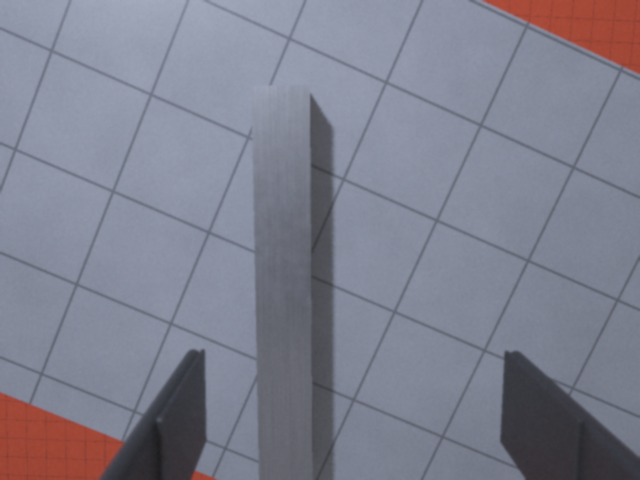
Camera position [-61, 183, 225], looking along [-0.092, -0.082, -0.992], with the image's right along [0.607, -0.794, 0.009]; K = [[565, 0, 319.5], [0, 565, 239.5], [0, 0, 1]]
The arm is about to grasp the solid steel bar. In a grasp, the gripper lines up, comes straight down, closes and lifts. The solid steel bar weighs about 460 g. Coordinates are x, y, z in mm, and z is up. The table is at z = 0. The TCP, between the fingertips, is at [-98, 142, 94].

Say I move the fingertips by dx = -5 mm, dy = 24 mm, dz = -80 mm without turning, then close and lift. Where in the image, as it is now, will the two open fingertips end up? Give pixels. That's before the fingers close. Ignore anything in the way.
[187, 286] and [376, 287]

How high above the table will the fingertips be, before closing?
14 mm

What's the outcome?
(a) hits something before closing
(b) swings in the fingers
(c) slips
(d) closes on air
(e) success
e

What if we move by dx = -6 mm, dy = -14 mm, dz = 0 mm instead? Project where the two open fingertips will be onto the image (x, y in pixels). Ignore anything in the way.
[237, 446] and [529, 447]

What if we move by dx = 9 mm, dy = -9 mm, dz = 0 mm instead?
[257, 387] and [553, 388]

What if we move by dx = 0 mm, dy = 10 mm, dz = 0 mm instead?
[172, 371] and [469, 372]

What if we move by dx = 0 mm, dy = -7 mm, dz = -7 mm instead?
[235, 401] and [514, 402]

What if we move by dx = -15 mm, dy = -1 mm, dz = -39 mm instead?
[205, 384] and [434, 385]

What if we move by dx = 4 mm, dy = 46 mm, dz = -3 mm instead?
[63, 266] and [363, 267]

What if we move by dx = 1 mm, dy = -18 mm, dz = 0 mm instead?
[267, 435] and [559, 436]
